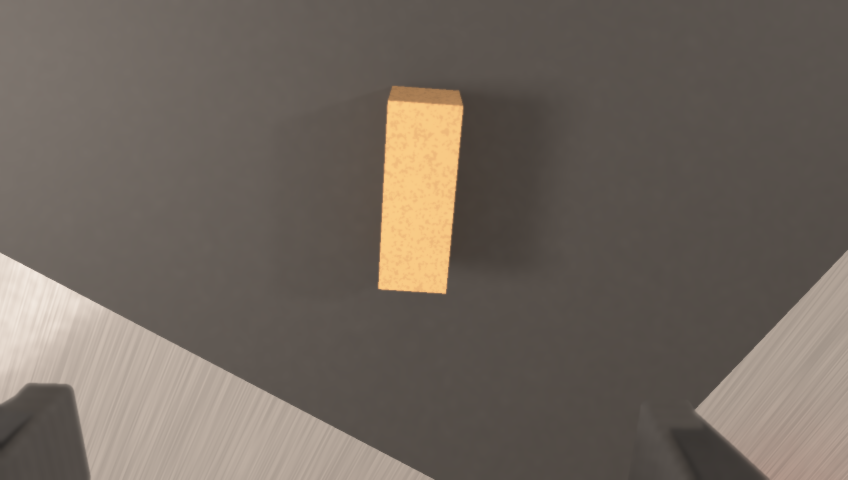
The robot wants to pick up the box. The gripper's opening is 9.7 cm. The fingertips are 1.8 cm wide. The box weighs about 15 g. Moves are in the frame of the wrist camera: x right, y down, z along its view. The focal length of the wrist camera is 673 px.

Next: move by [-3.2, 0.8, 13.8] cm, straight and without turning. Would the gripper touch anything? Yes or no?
No

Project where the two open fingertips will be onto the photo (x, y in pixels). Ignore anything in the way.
[183, 350] and [437, 356]

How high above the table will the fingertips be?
4.2 cm

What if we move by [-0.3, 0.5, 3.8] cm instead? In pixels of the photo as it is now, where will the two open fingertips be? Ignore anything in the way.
[153, 406] and [570, 417]

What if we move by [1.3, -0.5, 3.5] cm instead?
[215, 369] and [640, 380]

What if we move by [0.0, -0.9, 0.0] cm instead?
[83, 384] and [632, 398]
